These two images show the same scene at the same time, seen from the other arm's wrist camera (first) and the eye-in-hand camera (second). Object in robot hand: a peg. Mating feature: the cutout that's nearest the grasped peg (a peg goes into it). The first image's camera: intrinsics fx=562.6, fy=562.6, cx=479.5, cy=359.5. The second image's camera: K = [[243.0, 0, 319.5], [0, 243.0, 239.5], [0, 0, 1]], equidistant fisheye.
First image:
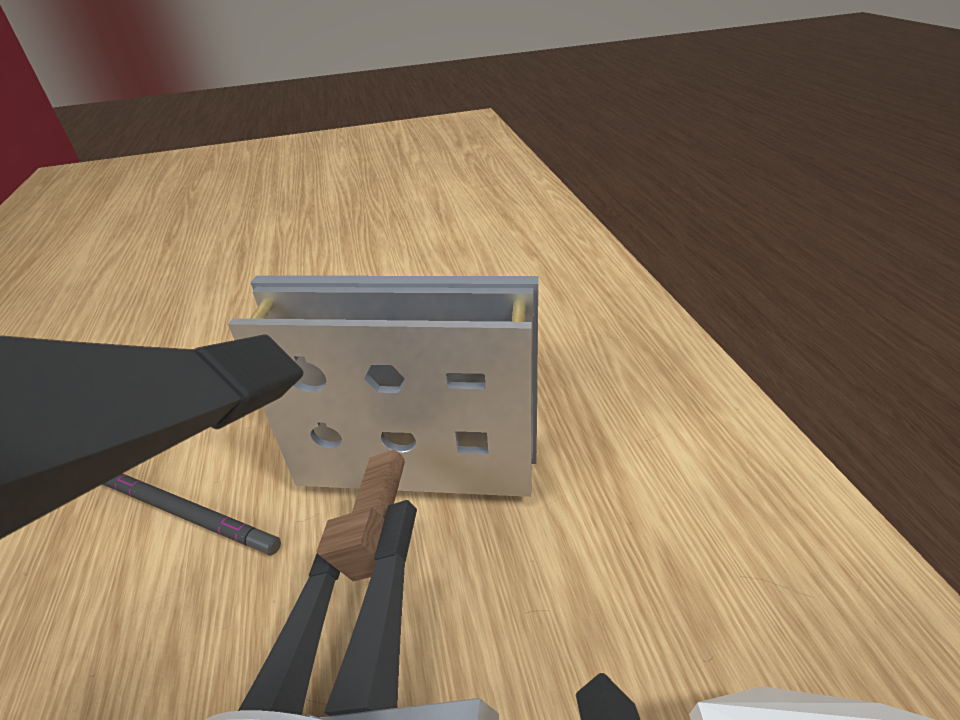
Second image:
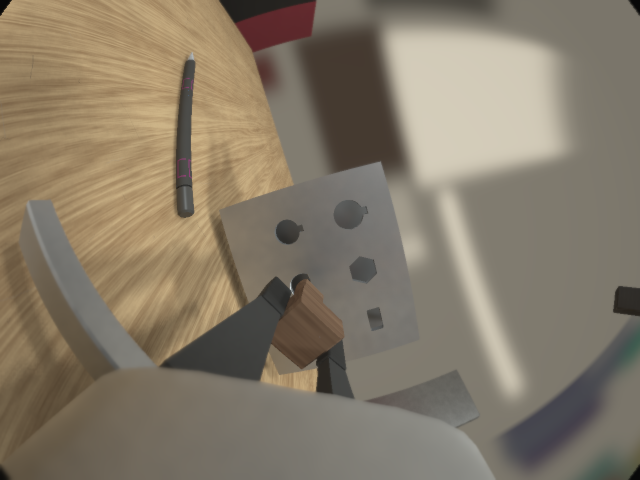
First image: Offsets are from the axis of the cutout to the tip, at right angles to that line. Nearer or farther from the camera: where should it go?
farther
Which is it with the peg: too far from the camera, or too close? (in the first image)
Too close to the camera, 4.2 mm.
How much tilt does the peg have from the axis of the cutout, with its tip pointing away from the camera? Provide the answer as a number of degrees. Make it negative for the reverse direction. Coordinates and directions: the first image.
0.0
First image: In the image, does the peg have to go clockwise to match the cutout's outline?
Yes.
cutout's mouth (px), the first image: (398, 440)
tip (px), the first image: (387, 459)
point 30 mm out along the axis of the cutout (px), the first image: (382, 494)
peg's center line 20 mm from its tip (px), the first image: (375, 498)
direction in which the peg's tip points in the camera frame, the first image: [0.10, -0.64, 0.77]
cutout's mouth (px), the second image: (303, 286)
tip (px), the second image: (309, 292)
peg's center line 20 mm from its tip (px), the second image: (306, 306)
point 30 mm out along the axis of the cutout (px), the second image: (298, 305)
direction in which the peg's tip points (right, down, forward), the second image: [0.02, -0.12, 0.99]
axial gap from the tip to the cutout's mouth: 15.5 mm
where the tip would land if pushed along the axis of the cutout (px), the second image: (310, 283)
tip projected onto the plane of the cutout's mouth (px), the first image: (395, 432)
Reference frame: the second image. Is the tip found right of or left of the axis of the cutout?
right
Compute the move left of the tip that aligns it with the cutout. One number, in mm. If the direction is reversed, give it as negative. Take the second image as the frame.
3.8
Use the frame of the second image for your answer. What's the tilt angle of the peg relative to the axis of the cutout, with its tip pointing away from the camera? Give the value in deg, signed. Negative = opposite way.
0.0
